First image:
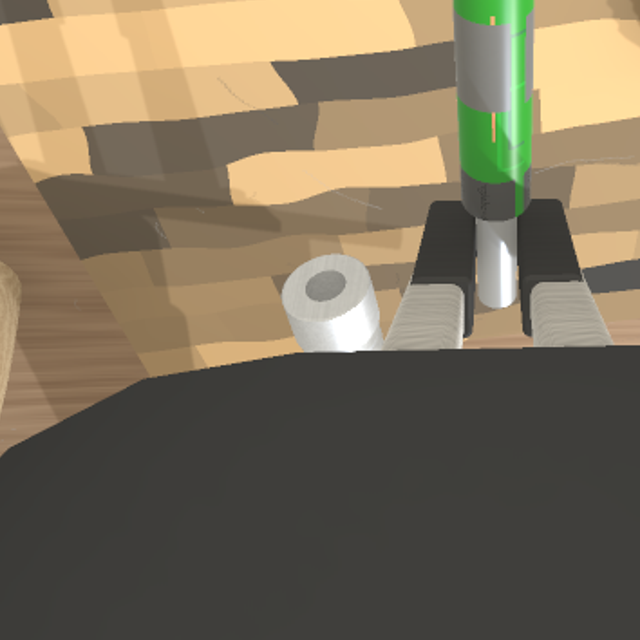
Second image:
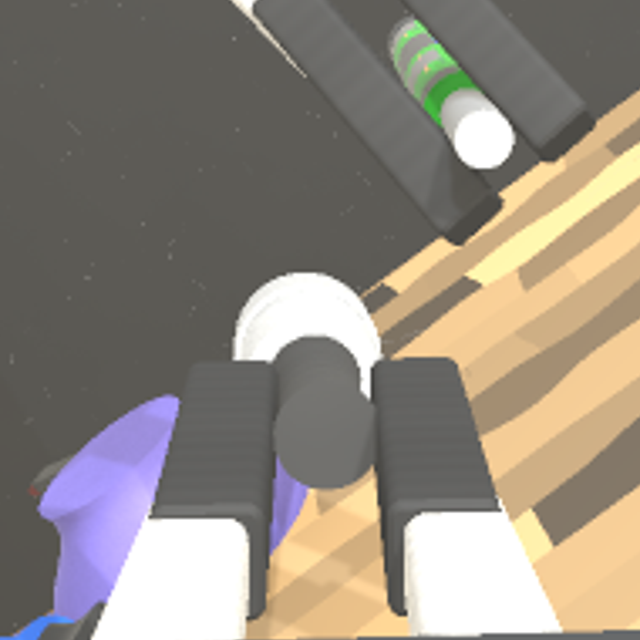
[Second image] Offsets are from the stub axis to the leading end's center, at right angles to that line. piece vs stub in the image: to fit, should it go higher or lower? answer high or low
high

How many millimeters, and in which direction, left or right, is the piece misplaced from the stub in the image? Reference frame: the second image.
19.0 mm, left

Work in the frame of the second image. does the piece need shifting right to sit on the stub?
yes

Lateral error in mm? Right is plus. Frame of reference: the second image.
-19.0 mm

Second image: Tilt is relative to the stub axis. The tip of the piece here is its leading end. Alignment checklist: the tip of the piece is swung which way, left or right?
left

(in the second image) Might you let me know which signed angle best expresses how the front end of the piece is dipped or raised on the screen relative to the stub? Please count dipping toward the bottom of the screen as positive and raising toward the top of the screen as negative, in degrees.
+5°
